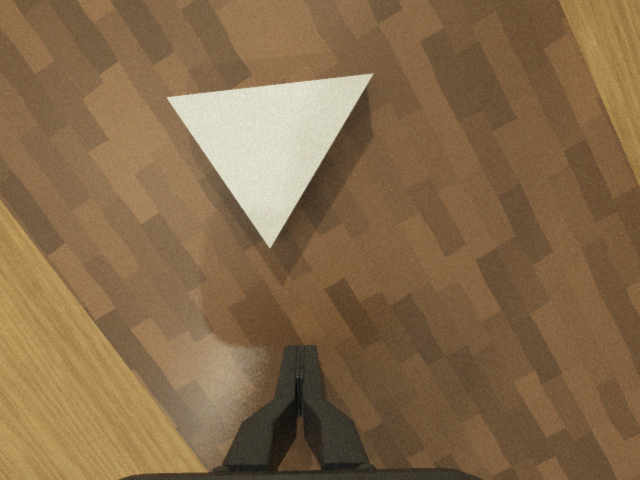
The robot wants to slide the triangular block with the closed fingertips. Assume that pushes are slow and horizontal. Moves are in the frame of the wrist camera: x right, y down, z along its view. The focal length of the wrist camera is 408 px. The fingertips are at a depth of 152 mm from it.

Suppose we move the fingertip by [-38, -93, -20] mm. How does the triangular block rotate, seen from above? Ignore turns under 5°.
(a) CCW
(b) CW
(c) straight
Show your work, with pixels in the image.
The push goes from [301, 364] to [180, 97].
In the image, it goes mostly up.
The center of mass is at [272, 143].
The push's line passes left of the center of mass.
Pushing up, left of the center of mass, turns it clockwise.
Answer: b
